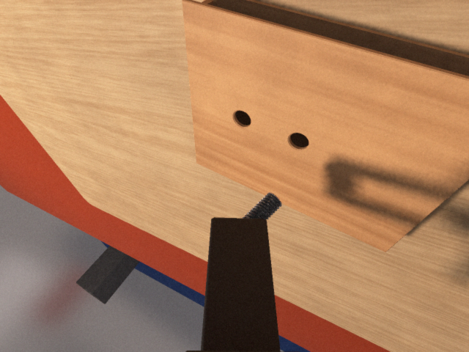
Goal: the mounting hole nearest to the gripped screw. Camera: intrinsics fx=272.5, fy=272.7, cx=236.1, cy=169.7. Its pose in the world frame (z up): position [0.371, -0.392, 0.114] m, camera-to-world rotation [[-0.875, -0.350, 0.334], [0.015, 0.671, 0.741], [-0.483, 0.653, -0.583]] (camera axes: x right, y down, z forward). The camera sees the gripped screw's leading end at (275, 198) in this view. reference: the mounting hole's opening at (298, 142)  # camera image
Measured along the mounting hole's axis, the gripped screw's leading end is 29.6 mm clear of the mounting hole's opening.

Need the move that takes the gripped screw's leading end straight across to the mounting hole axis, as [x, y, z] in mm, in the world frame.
[2.0, -7.4, 0.0]
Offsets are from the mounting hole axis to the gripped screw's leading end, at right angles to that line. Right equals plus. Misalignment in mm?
4 mm
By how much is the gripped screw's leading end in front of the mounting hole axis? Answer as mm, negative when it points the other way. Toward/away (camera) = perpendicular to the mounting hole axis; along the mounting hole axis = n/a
-7
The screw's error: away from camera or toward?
Away from the camera.
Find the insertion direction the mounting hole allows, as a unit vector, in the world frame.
[0.00, 0.00, -1.00]
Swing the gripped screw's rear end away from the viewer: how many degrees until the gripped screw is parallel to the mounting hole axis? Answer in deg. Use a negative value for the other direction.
-16
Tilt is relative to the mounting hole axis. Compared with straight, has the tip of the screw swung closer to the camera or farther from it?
closer
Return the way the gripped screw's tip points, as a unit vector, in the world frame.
[-0.31, -0.20, -0.93]
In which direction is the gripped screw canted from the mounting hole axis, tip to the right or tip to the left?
Right
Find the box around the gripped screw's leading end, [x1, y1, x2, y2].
[268, 191, 282, 205]
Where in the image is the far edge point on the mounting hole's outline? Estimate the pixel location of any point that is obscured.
(294, 148)
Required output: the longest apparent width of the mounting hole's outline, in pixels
21
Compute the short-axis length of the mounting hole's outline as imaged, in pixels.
15
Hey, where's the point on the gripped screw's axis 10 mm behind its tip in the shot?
(258, 215)
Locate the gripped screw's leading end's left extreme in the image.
(268, 192)
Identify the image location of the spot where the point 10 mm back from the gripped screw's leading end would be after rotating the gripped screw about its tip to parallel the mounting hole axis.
(265, 216)
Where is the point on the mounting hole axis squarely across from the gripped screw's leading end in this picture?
(272, 186)
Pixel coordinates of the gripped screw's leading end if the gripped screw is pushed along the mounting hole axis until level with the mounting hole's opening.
(299, 154)
